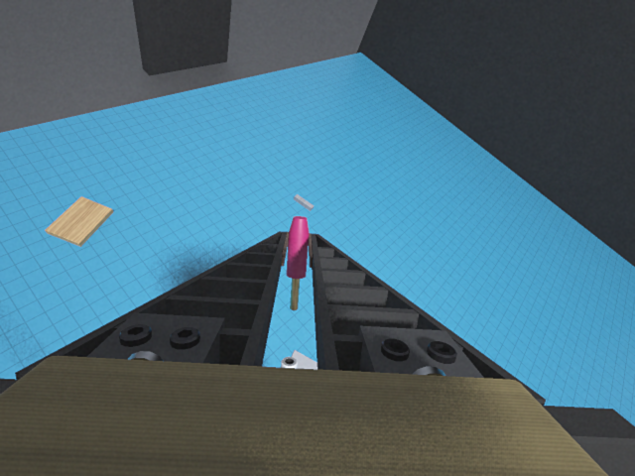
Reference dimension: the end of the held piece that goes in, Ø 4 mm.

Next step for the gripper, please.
It's lined up and straight, so slide it straight in.
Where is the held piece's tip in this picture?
(293, 309)
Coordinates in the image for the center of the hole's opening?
(289, 361)
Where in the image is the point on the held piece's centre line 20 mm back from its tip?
(296, 271)
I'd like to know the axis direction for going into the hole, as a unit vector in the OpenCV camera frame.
[-0.08, 0.96, 0.26]
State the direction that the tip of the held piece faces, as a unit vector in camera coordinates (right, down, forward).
[-0.07, 0.96, 0.26]
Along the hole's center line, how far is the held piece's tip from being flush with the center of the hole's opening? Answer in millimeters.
29.7 mm
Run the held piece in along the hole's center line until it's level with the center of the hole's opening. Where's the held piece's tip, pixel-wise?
(290, 361)
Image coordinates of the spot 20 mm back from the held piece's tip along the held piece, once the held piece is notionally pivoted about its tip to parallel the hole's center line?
(296, 271)
